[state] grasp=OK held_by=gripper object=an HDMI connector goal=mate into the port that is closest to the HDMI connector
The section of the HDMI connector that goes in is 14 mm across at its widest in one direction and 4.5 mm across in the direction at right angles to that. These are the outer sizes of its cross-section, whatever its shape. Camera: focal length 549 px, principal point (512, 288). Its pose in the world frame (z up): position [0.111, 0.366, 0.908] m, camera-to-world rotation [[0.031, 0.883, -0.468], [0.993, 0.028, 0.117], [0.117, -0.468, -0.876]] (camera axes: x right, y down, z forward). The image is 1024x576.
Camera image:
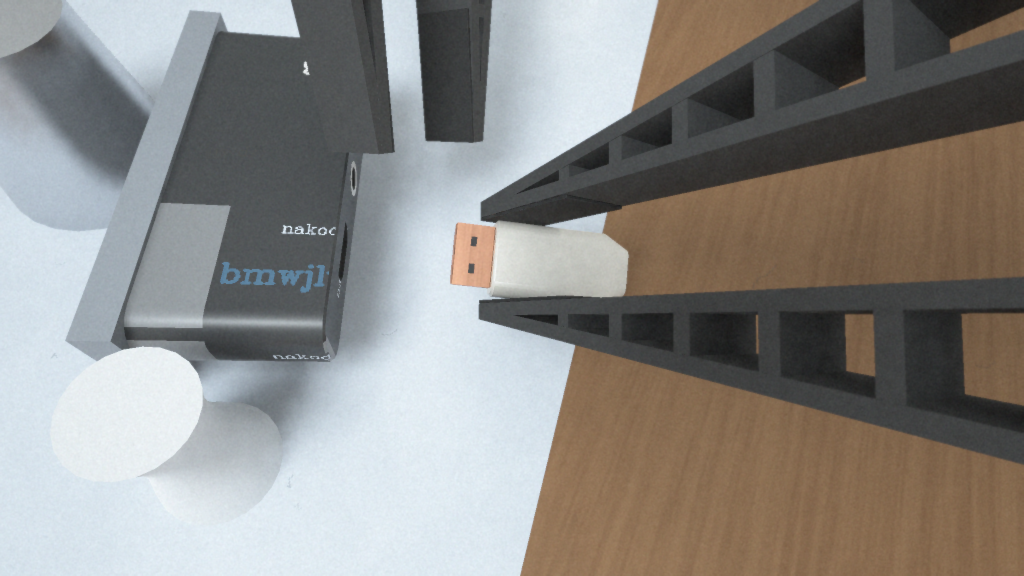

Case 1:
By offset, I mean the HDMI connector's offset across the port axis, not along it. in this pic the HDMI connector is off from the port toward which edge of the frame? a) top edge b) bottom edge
a
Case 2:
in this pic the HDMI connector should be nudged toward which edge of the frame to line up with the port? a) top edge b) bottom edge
b
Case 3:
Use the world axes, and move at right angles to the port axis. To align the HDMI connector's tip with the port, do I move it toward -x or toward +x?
-x
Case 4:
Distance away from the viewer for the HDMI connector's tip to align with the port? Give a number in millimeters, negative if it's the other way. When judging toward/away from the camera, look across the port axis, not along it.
6.2
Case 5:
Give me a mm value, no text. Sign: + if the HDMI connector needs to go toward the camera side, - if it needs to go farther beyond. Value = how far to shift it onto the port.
-6.2
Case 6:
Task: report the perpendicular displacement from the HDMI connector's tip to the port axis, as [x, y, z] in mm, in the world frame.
[-2.6, 0.0, -5.7]
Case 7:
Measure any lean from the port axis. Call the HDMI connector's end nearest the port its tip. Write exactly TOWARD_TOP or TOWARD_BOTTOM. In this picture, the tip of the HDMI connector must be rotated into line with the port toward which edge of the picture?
TOWARD_BOTTOM
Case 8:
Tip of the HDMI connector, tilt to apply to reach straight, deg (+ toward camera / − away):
-4°
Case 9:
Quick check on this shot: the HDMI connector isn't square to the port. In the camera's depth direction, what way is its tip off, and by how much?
Toward the camera, 4°
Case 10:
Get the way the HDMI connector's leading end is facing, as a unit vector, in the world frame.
[-0.04, -0.99, 0.09]
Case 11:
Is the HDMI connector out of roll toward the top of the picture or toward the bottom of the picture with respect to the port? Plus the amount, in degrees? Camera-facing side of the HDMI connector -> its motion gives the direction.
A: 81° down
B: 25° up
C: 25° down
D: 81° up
C
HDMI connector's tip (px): (452, 253)
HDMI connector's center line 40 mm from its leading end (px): (617, 272)
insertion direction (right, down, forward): [-0.99, -0.03, -0.12]
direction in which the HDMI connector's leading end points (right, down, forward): [-0.98, -0.10, -0.18]
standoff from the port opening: 25.4 mm
